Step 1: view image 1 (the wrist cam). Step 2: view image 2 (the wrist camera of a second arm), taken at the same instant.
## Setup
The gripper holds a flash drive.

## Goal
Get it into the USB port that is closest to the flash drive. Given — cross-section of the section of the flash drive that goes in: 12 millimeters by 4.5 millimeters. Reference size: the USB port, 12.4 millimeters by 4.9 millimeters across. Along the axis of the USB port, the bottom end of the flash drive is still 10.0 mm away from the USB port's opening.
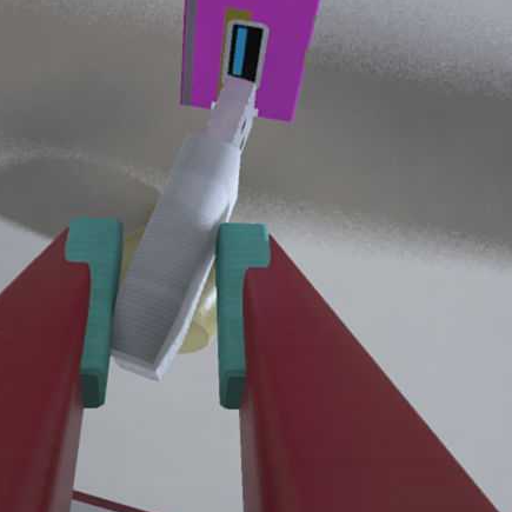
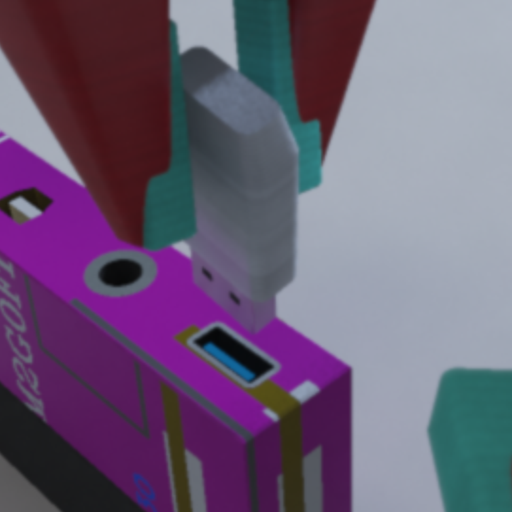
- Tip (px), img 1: (240, 100)
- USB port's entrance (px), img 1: (244, 56)
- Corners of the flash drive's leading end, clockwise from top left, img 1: (227, 73), (256, 82), (252, 125), (226, 117)
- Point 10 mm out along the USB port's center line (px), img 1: (236, 97)
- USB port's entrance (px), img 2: (233, 354)
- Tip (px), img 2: (234, 299)
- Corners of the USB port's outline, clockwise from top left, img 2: (191, 341), (217, 325), (276, 367), (249, 384)
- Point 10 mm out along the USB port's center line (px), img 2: (228, 300)
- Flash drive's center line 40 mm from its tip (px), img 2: (222, 101)
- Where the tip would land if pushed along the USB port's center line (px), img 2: (239, 353)
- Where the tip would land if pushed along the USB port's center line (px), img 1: (248, 59)
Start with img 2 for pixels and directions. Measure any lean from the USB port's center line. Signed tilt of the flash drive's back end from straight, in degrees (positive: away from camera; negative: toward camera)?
-17°
